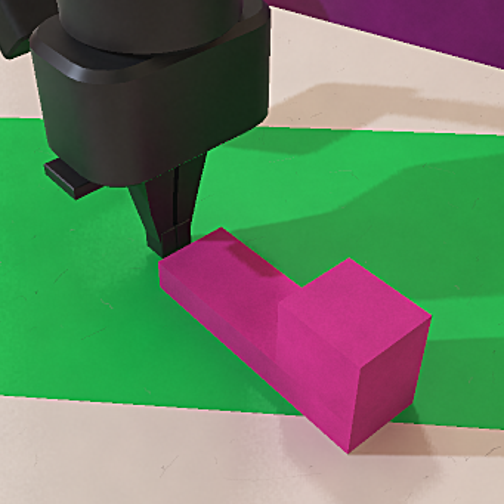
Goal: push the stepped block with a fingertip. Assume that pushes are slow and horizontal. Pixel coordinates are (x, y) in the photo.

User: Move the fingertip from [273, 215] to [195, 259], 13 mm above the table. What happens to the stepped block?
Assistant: It slides, and turns counterclockwise by about 20° (seen from above).
